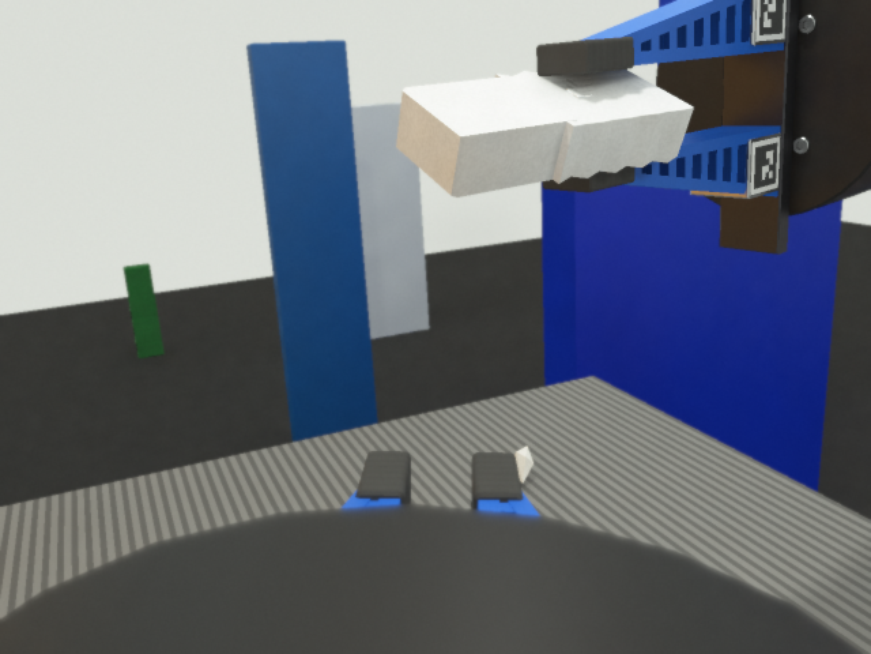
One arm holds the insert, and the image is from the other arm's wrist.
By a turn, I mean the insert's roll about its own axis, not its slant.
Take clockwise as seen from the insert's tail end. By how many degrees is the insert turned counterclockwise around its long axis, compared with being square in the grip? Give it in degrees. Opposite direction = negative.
23

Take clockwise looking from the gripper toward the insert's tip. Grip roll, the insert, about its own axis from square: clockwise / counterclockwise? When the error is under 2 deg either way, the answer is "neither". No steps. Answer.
Counterclockwise
